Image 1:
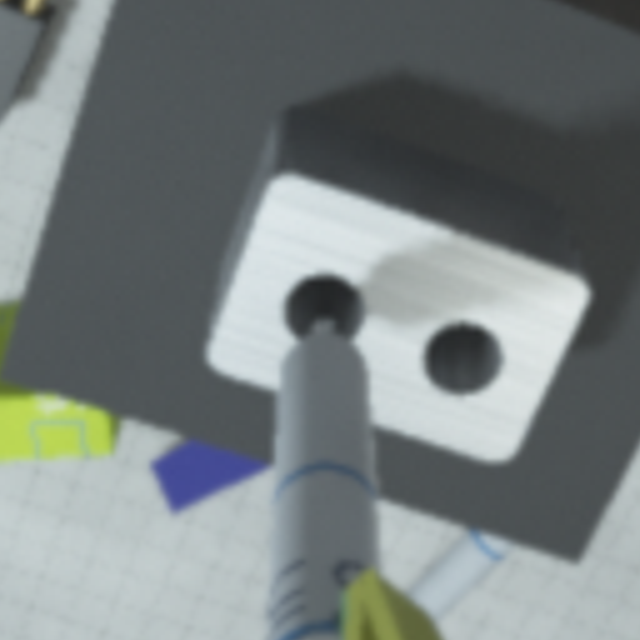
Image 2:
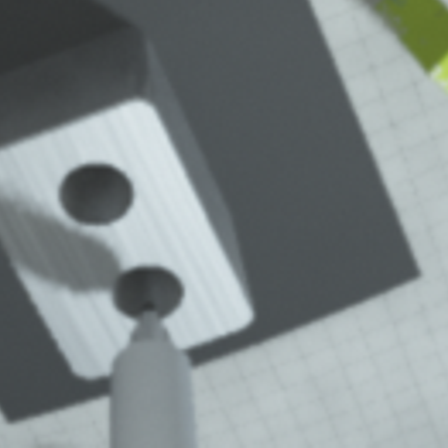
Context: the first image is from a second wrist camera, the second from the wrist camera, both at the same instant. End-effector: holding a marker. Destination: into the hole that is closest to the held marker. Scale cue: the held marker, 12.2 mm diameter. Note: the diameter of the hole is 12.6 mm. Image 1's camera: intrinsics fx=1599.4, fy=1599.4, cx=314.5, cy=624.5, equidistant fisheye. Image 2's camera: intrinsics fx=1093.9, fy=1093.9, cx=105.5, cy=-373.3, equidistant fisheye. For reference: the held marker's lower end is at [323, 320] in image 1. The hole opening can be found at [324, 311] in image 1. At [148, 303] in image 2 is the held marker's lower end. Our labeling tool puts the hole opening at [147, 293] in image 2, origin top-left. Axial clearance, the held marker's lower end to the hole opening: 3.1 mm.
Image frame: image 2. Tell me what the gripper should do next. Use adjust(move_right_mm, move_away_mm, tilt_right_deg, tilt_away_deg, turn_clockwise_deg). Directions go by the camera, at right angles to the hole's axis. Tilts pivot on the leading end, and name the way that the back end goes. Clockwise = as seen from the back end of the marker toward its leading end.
adjust(0.0, 0.0, 2, 0, 0)
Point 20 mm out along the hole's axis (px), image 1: [322, 368]
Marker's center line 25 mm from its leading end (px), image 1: [324, 391]
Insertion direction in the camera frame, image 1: [0.02, -0.57, 0.82]
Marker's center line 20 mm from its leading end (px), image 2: [150, 371]
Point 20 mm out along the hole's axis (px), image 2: [153, 360]
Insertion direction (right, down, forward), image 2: [-0.01, 0.02, 1.00]
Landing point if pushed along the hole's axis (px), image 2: [148, 293]
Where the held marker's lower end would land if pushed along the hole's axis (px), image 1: [323, 311]
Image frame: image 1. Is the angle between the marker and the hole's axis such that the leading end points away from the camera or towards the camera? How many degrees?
1° away
